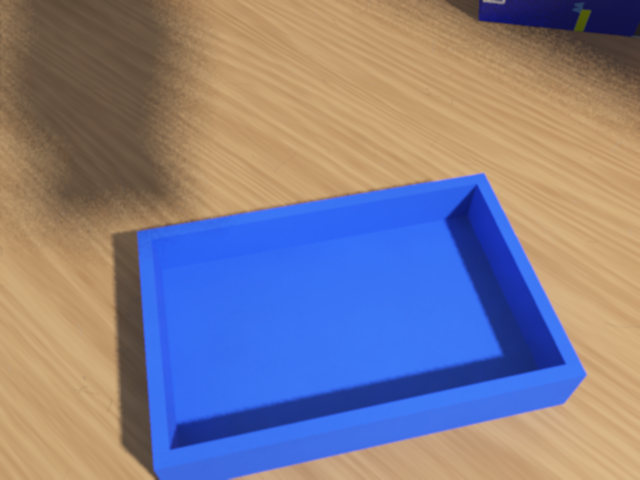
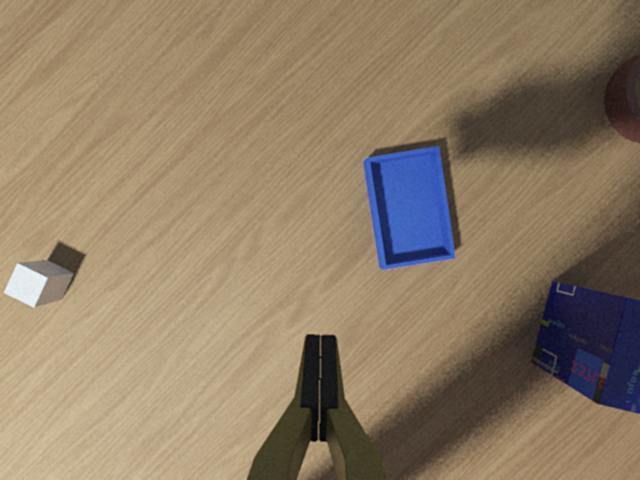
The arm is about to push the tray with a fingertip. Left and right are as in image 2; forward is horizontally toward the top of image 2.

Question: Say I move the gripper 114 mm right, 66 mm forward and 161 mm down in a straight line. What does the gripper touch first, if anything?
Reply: Nothing
